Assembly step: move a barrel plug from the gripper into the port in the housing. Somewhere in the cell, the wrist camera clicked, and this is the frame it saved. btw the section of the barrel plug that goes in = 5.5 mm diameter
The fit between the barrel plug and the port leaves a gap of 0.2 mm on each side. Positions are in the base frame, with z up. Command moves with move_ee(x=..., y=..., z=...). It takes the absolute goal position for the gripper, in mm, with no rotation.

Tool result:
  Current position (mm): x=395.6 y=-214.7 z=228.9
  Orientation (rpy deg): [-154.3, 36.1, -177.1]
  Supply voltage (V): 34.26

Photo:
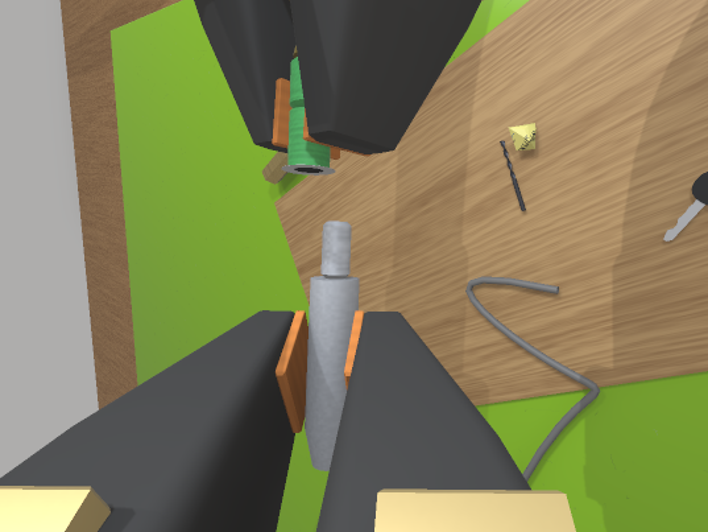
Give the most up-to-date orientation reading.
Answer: [-154.3, 36.1, -177.1]
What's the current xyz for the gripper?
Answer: x=395.6 y=-214.7 z=228.9
